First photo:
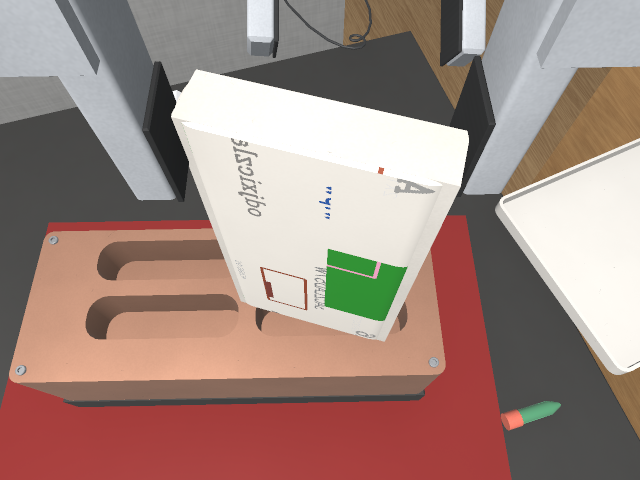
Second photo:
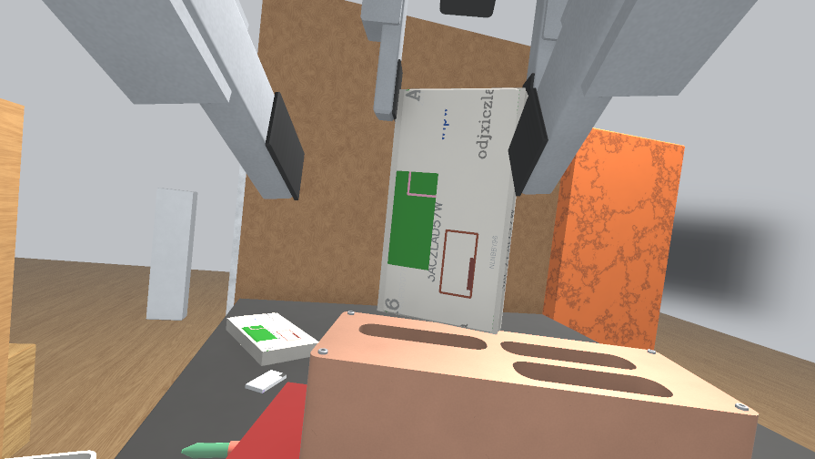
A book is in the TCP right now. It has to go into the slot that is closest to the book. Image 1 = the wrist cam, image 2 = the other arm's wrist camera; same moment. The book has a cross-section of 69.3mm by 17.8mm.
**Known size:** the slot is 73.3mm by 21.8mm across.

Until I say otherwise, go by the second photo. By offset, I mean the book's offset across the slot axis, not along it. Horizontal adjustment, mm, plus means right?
-7.7 mm
